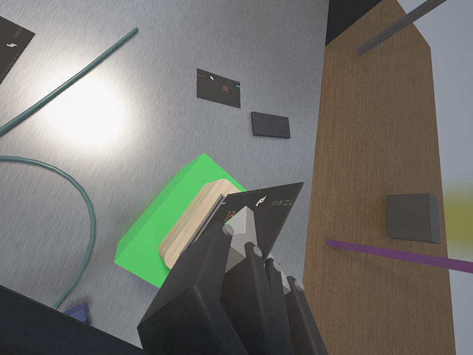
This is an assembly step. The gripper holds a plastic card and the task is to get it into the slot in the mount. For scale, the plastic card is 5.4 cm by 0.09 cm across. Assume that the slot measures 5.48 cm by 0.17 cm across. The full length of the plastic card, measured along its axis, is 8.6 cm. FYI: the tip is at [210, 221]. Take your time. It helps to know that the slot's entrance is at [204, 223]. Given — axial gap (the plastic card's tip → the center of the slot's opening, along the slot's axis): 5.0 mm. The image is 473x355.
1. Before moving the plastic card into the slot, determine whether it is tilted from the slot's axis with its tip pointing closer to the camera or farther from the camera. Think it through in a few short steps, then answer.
If it were straight, the plastic card would be seen about 22° from end-on
It's seen about 20° from end-on
Its back end leans 22 - 20 = 2° closer to the camera, so its tip points farther from the camera
Answer: farther
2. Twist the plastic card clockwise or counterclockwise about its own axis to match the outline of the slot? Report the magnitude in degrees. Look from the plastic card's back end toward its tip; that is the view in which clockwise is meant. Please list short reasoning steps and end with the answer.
Across its tip, its midline runs from [190, 249] to [227, 195]
Matched to the slot, that would run from [190, 249] to [227, 195]
So it's rolled about 0°
Answer: 0 degrees
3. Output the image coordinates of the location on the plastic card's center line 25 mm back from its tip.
[222, 223]
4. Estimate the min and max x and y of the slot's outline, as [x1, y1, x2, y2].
[183, 196, 223, 254]
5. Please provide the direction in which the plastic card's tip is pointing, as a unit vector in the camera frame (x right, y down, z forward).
[-0.45, 0.14, 0.88]
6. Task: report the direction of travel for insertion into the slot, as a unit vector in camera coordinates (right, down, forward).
[-0.49, 0.13, 0.86]
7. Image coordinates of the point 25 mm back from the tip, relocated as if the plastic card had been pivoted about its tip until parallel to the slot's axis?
[223, 223]
